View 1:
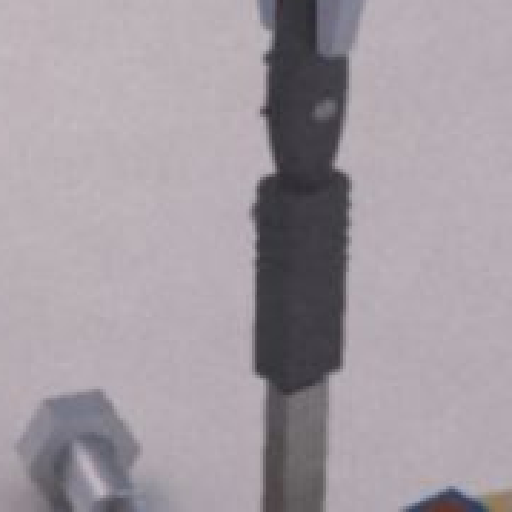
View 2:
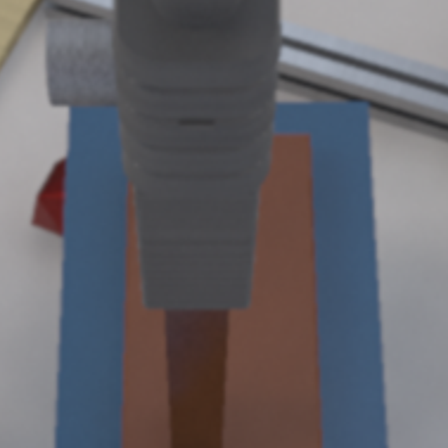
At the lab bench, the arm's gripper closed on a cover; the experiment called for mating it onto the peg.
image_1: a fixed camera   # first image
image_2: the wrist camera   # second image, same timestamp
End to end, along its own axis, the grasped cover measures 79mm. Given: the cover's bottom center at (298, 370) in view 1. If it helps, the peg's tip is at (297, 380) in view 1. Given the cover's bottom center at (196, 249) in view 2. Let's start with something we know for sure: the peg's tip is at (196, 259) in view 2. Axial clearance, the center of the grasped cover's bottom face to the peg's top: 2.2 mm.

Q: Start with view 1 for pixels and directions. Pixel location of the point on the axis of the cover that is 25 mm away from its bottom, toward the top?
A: (301, 254)
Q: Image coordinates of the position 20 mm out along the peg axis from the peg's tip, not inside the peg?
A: (300, 288)
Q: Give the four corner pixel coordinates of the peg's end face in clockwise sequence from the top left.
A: (265, 382), (307, 366), (329, 378), (287, 395)
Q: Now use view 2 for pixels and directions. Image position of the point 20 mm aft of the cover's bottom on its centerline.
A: (196, 138)
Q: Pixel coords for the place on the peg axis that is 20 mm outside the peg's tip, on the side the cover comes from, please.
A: (196, 152)
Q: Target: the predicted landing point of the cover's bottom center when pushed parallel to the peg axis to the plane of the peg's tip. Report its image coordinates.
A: (196, 259)
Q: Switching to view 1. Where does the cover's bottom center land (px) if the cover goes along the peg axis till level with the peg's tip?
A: (297, 380)
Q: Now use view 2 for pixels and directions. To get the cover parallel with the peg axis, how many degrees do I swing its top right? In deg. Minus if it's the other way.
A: 0
